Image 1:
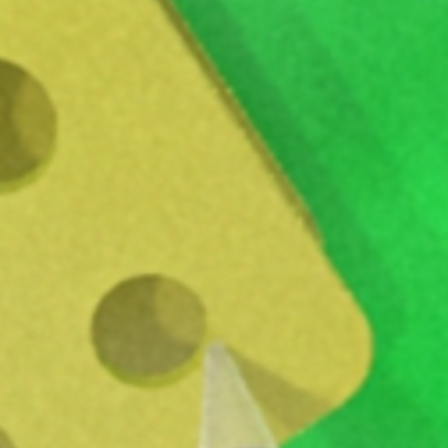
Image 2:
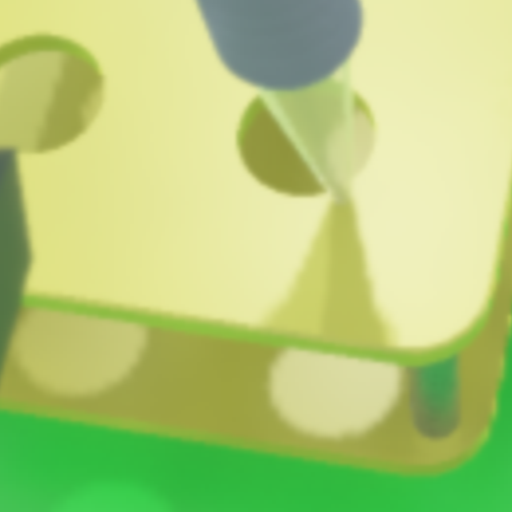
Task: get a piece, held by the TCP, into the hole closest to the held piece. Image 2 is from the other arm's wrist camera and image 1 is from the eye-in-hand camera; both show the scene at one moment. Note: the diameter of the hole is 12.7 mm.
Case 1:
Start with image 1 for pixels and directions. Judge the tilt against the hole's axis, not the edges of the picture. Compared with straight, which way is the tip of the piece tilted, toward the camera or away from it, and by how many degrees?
Toward the camera, 2.7°
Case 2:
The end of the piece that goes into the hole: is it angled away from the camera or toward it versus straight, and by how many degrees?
Toward the camera, 2.7°
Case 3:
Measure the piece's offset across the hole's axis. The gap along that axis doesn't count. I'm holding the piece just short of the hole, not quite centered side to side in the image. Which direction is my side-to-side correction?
Leftward.
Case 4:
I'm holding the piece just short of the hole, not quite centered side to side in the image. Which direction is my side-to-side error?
Rightward.
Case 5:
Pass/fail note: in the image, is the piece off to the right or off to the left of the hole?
Off to the right
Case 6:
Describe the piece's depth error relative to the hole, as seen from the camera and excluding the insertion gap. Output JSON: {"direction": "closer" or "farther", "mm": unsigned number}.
{"direction": "farther", "mm": 3.6}
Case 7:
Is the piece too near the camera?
No
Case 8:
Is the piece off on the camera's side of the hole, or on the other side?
the other side
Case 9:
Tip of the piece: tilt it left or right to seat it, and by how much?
Left by 3.1°
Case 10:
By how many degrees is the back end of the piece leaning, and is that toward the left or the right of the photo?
3.1°, toward the left.
